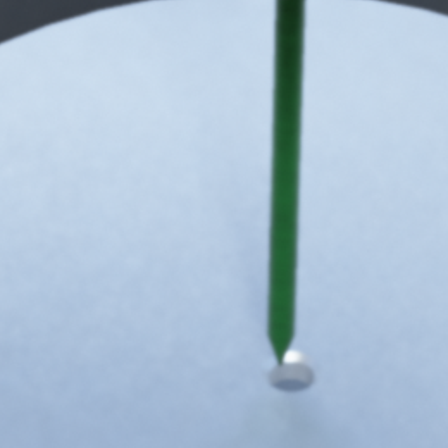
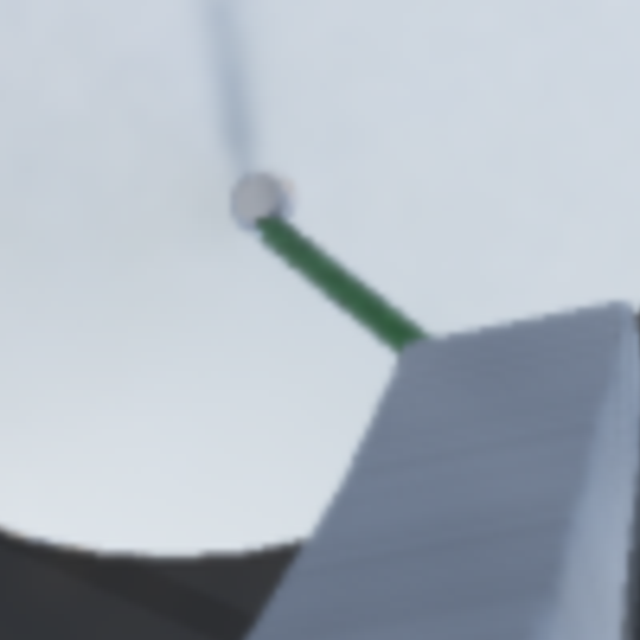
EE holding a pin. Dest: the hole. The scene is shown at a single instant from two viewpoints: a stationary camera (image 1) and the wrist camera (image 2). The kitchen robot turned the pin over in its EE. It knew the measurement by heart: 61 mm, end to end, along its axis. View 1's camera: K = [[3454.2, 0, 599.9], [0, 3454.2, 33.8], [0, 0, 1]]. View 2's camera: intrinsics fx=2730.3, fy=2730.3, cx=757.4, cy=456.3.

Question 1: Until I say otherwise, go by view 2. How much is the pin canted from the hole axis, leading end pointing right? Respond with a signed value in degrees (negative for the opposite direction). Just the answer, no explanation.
0

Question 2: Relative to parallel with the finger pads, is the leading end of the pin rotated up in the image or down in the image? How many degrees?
up, 4°

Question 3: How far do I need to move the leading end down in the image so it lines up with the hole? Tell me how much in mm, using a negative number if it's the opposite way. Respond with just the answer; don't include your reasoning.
-0.6

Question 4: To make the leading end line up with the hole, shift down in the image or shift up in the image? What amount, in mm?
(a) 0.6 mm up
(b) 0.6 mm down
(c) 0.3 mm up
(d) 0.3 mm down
a

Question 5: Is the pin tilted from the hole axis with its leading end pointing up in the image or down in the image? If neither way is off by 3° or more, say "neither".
neither

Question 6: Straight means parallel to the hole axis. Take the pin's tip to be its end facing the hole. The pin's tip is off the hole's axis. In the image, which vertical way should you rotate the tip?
Down
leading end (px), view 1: (280, 364)
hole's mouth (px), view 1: (291, 371)
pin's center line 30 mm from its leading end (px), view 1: (289, 25)
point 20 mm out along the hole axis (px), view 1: (295, 147)
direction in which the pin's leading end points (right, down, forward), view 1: [-0.08, 0.78, 0.62]
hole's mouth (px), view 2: (264, 202)
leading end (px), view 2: (258, 219)
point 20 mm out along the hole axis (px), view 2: (386, 290)
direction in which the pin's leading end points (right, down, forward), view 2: [-0.48, -0.34, 0.81]
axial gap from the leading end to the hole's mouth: 1.3 mm
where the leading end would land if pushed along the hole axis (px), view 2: (250, 213)
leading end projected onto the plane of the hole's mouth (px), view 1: (279, 378)

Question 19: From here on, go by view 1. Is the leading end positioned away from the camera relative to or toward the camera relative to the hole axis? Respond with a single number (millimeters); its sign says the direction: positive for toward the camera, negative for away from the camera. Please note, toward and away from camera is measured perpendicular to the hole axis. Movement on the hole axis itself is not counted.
+0.7
